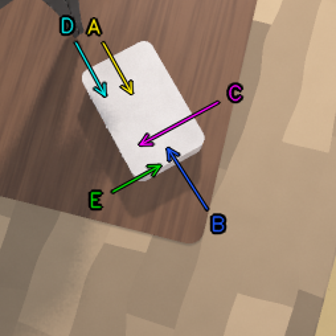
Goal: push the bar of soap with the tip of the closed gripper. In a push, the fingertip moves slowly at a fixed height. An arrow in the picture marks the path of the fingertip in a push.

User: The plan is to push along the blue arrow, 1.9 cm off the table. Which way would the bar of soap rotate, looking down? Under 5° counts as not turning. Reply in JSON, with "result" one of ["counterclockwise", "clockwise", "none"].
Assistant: {"result": "none"}

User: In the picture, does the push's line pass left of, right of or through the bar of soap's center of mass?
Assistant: Through it

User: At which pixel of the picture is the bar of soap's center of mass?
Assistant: (142, 111)

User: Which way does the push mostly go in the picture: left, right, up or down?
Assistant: up

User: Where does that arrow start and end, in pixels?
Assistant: From (207, 209) to (167, 148)
